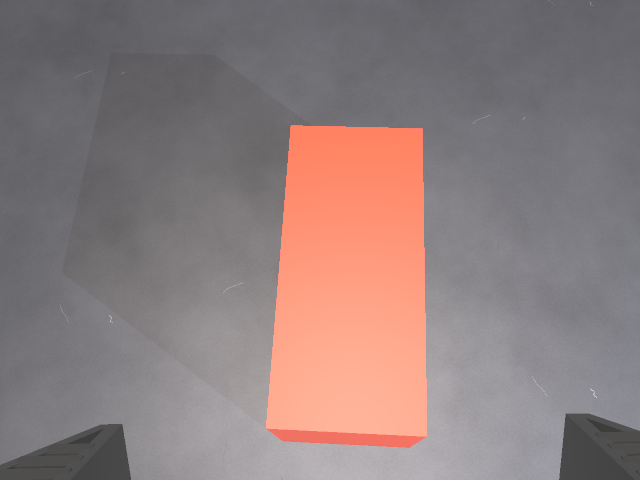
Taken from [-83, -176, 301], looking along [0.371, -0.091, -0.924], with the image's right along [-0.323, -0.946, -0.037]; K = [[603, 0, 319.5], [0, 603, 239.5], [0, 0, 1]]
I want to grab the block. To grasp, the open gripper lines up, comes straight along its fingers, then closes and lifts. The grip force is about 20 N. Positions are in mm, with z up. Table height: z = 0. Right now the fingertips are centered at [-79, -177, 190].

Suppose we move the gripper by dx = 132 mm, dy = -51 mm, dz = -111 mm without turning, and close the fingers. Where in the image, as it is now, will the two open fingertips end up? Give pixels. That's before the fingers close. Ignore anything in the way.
[264, 126] and [438, 120]

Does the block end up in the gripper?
No

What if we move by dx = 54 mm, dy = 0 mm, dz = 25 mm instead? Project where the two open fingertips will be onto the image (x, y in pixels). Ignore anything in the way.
[14, 141] and [459, 125]

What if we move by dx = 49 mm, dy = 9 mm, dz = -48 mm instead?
[116, 306] and [387, 299]

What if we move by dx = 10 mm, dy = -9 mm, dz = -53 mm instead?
[222, 421] and [508, 414]

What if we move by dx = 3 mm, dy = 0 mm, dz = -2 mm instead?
[128, 448] and [549, 439]
